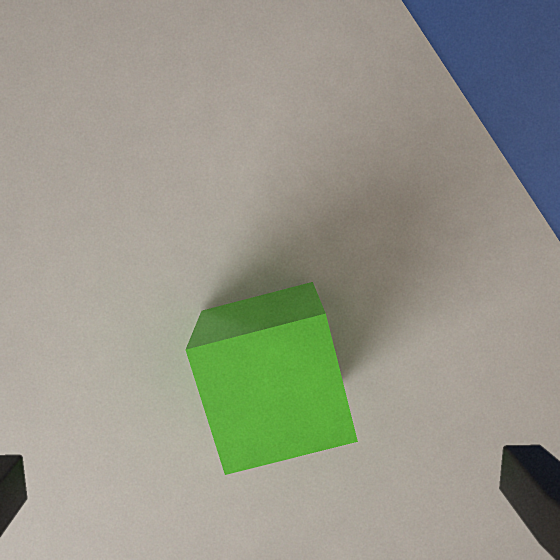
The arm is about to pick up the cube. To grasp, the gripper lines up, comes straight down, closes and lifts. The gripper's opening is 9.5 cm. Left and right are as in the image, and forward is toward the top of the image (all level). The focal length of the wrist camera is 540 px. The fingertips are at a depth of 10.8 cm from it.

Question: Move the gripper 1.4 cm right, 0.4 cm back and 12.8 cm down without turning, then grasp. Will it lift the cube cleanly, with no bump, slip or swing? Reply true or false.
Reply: true

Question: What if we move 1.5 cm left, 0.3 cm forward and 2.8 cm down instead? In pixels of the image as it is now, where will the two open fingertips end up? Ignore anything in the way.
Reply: (11, 404) and (395, 398)
